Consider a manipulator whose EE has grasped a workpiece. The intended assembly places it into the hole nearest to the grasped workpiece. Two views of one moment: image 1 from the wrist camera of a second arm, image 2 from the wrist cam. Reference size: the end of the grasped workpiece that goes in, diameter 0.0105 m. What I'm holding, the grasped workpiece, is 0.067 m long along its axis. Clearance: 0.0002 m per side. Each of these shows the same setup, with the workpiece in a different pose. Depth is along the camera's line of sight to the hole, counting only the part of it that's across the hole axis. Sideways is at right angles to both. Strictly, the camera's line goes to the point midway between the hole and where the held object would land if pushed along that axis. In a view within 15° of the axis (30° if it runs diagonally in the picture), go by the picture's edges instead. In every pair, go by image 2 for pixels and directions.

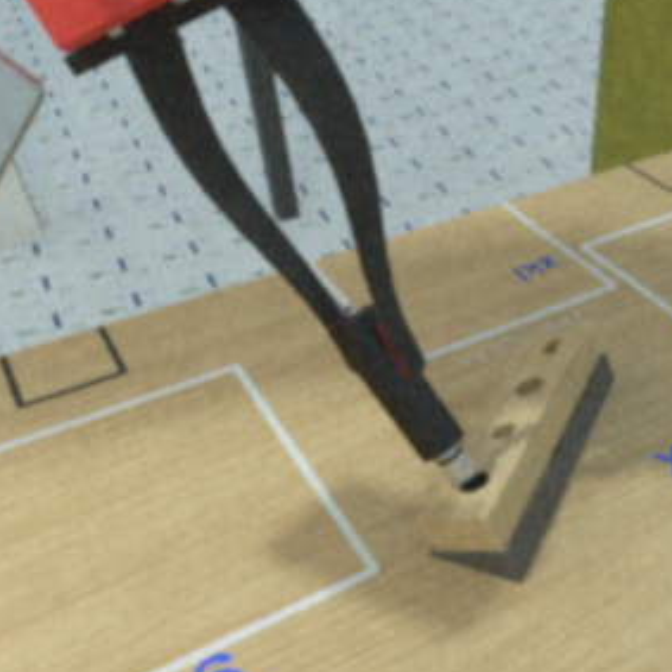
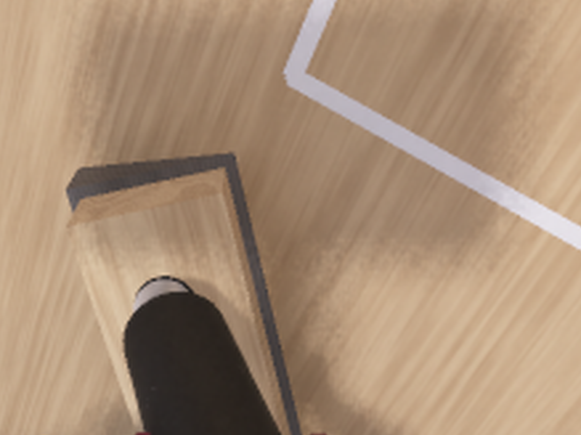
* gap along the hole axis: 5.5 mm

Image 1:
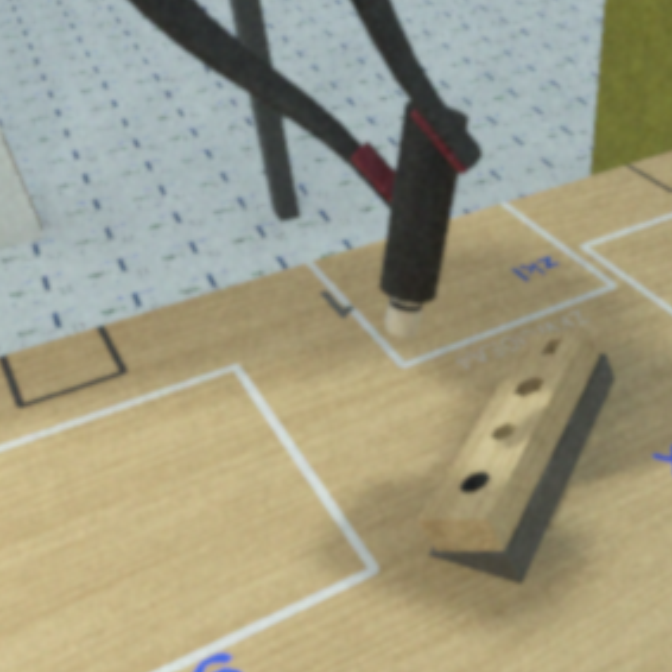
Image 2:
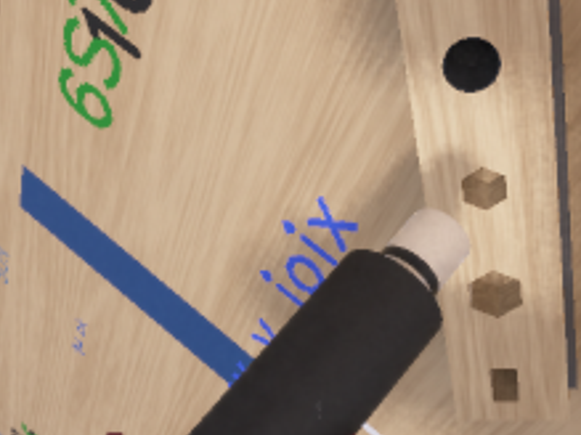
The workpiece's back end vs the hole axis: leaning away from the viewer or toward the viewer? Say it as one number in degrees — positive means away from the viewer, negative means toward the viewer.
23
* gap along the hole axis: 63.4 mm

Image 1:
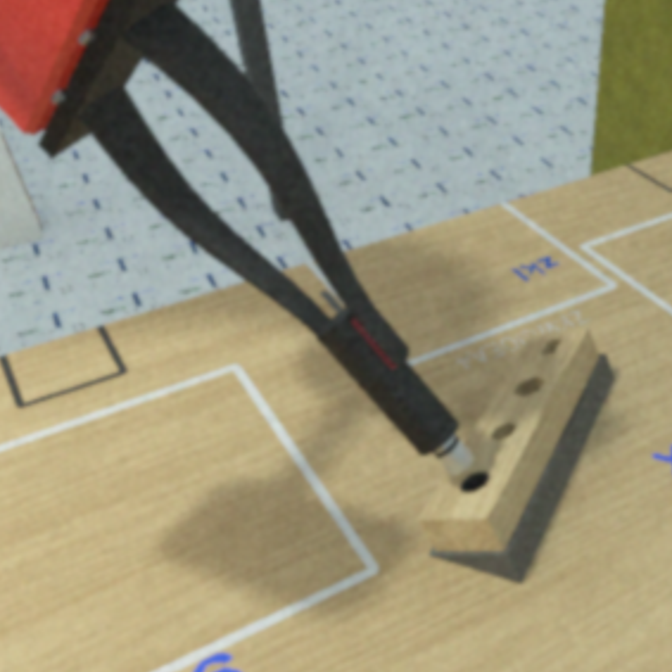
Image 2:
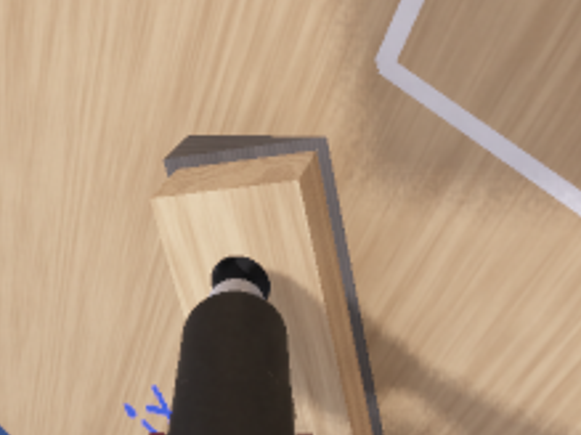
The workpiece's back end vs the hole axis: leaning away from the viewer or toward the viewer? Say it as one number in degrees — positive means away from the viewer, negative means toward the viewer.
-11
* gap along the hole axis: 7.9 mm
